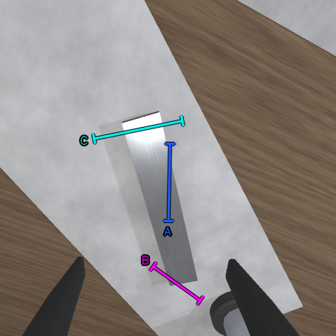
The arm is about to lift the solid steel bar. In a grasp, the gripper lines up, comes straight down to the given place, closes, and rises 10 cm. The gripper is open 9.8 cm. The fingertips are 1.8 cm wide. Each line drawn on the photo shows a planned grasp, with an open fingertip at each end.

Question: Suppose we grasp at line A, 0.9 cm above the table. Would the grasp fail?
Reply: Yes.
